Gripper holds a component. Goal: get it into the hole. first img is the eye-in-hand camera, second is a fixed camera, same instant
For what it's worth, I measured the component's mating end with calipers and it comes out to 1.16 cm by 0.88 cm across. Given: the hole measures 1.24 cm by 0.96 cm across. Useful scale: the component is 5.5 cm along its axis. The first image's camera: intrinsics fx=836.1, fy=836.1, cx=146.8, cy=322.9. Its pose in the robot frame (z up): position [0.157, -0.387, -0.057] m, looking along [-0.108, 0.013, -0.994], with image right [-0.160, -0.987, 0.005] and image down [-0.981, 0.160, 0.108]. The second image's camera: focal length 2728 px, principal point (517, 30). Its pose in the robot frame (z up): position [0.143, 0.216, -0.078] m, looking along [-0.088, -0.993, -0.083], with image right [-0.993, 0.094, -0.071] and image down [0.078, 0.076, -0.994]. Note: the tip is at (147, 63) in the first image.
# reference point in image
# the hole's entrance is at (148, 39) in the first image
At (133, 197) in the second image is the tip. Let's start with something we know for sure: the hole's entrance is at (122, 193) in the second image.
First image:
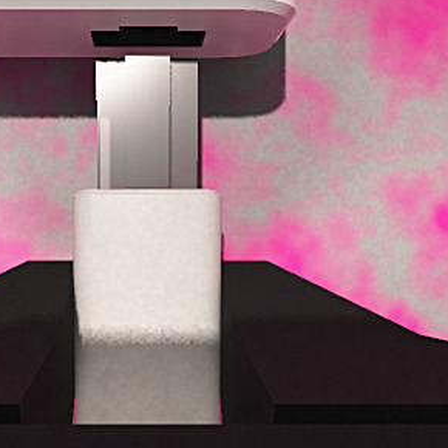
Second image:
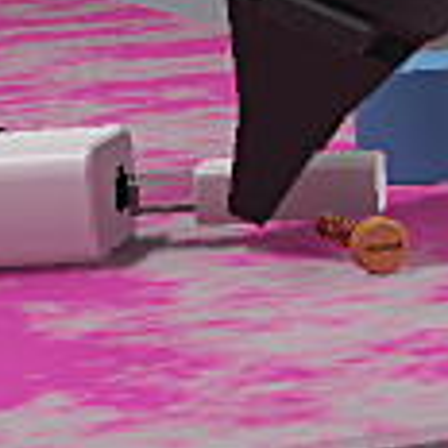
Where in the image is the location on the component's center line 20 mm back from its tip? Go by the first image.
(147, 233)
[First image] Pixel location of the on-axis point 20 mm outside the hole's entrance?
(148, 211)
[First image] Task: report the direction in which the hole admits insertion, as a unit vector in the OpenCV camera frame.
[0.00, -0.99, -0.11]
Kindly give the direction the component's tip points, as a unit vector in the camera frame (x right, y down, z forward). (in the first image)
[0.00, -0.99, -0.11]
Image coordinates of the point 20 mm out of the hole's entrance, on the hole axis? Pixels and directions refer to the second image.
(210, 187)
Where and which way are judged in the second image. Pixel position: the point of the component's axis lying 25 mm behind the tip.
(245, 190)
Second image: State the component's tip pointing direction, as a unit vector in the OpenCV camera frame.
[-1.00, 0.07, 0.07]
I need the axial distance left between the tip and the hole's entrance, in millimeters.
2.6
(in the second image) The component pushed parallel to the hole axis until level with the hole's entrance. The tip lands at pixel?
(122, 197)
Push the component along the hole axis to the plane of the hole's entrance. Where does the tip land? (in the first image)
(147, 41)
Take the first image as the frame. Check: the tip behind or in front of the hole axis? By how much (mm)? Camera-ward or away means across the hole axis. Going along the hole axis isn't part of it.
1.1 mm behind
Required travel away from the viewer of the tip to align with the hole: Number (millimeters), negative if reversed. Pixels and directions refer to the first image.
-1.1
